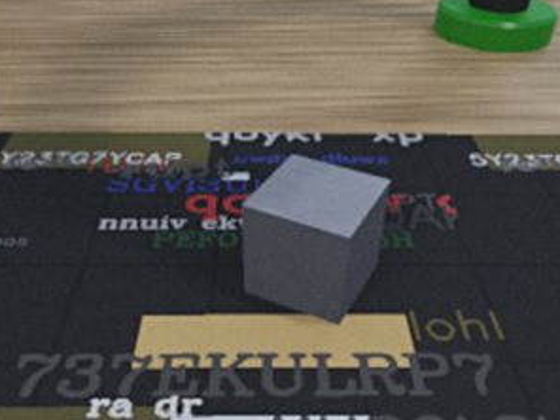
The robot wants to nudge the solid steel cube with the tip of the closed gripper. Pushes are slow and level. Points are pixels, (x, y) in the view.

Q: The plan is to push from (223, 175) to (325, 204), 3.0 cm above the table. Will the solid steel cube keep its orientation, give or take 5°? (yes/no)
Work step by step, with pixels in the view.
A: In the view, it goes mostly right.
The center of mass is at (315, 237). Projected to the push's height, it's at (316, 216).
The push's line passes above the center of mass.
Pushing right, above the center of mass, turns it clockwise.
Answer: no
